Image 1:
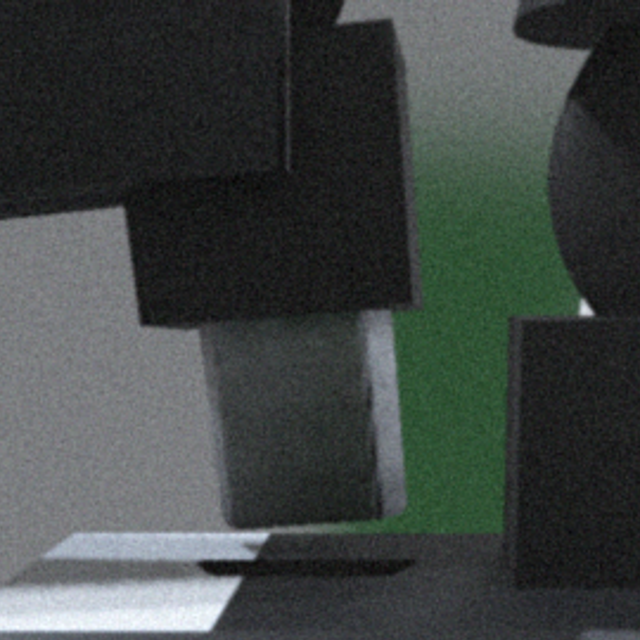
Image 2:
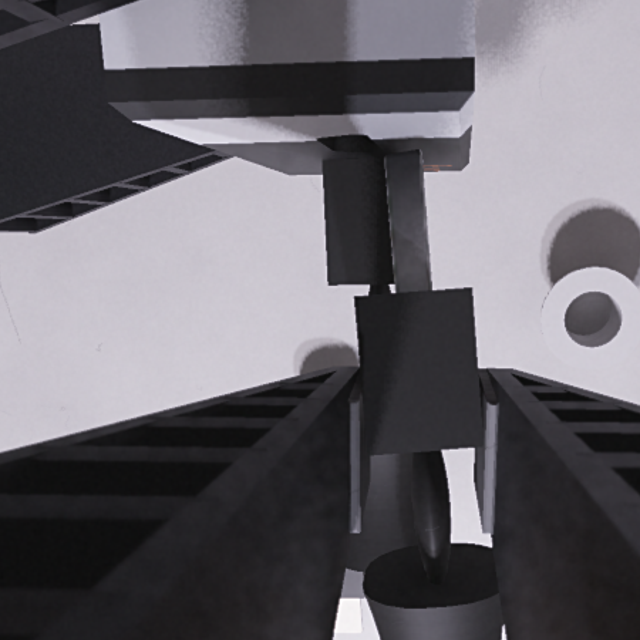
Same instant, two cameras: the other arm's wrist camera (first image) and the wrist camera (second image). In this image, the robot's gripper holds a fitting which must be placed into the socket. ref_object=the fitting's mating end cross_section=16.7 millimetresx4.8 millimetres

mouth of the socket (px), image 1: [304, 567]
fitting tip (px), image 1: [311, 521]
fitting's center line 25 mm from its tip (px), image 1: [280, 217]
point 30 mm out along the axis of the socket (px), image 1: [290, 173]
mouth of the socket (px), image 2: [350, 144]
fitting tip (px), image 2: [404, 162]
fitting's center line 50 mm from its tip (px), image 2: [433, 525]
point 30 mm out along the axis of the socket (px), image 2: [358, 366]
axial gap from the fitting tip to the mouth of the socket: 2.5 mm
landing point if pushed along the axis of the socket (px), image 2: [404, 143]
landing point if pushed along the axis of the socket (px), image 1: [312, 549]

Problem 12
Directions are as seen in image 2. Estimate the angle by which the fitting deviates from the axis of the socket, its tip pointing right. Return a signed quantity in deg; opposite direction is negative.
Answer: -3.0

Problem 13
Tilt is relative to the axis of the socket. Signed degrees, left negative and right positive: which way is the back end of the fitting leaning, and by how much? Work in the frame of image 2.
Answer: +3.0°

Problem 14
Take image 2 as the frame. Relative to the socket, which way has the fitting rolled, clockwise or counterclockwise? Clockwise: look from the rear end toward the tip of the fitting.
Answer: clockwise

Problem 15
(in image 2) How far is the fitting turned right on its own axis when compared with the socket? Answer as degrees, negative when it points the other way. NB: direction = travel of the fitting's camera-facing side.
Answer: 3.0

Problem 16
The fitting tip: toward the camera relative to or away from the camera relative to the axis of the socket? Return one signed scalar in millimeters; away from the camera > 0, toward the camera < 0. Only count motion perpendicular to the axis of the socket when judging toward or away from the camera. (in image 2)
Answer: -0.8

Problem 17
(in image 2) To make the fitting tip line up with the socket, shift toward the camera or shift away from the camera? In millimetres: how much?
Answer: away, 0.8 mm

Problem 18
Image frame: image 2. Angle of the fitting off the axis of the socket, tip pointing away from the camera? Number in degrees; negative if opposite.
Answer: 4.8

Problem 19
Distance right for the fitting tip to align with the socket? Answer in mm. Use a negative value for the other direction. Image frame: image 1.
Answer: -0.7

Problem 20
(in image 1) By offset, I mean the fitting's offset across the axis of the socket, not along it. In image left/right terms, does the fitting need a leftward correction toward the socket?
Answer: Yes
